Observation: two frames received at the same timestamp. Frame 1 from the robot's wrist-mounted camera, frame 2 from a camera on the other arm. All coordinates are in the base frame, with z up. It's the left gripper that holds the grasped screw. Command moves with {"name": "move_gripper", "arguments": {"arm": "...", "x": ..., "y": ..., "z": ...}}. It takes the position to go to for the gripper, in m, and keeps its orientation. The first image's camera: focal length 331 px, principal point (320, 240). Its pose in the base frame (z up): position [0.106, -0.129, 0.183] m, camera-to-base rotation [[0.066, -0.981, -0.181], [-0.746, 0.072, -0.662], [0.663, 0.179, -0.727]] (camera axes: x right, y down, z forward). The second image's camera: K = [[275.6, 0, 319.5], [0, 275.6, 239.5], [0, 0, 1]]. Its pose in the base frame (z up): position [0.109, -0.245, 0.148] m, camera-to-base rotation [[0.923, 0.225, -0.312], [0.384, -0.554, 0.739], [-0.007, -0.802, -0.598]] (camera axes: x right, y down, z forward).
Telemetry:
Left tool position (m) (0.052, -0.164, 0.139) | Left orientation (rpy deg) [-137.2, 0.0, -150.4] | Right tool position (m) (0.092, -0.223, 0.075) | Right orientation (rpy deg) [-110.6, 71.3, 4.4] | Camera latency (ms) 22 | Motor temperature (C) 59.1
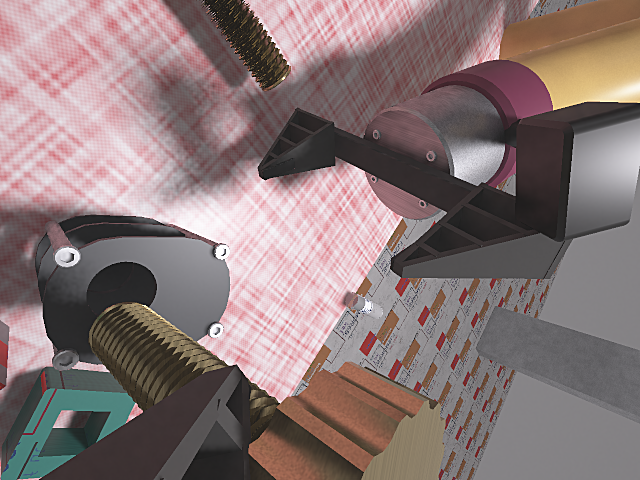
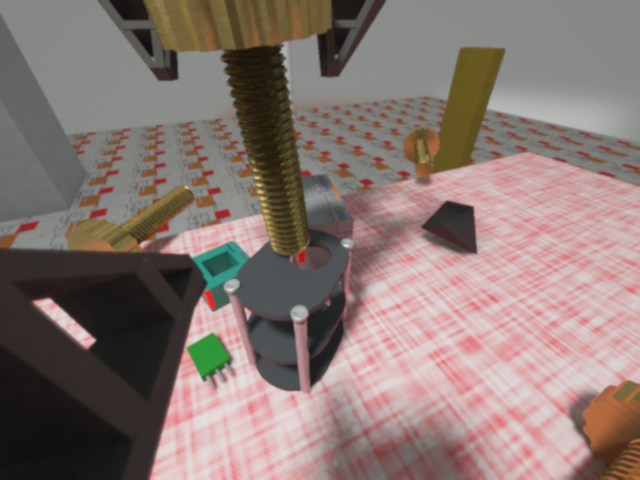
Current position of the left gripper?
(0.052, -0.164, 0.139)

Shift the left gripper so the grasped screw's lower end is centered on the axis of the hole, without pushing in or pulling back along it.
{"name": "move_gripper", "arguments": {"arm": "left", "x": 0.064, "y": -0.166, "z": 0.139}}

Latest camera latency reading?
22 ms

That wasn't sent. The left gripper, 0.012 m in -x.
{"name": "move_gripper", "arguments": {"arm": "left", "x": 0.040, "y": -0.164, "z": 0.139}}
